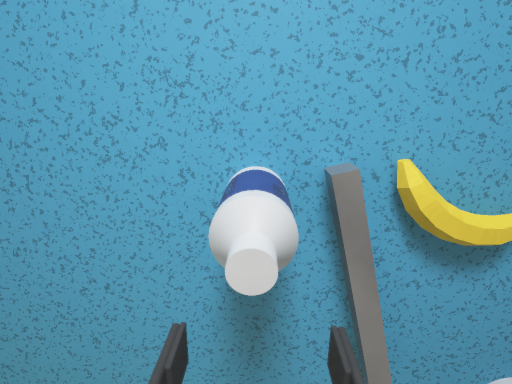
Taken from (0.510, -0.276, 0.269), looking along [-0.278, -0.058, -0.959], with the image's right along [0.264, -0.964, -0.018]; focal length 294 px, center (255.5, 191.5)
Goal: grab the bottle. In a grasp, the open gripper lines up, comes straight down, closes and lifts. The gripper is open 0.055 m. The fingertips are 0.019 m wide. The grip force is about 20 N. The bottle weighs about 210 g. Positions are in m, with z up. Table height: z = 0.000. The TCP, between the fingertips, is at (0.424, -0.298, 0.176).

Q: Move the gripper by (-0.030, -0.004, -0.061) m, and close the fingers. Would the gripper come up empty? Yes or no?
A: Yes

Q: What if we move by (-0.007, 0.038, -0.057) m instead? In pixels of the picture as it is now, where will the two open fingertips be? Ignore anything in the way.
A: (144, 259) and (239, 261)

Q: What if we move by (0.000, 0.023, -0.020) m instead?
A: (149, 295) and (270, 298)

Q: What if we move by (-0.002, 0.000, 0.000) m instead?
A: (186, 346) and (326, 349)

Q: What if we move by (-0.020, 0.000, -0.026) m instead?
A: (192, 331) and (303, 333)
